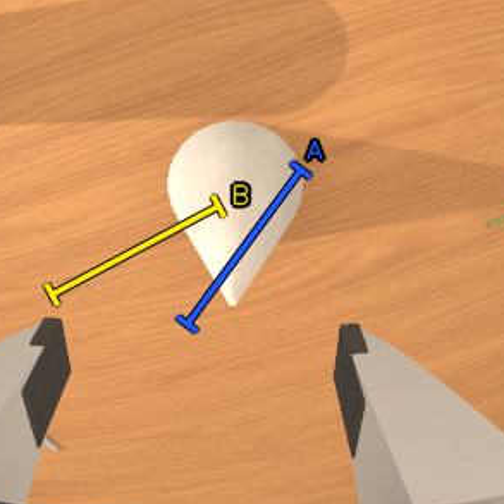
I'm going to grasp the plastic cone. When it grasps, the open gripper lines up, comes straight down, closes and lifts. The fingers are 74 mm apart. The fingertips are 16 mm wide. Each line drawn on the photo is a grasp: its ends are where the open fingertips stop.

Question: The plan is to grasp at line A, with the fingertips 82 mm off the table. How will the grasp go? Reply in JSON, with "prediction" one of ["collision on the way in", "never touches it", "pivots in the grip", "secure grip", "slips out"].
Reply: {"prediction": "secure grip"}
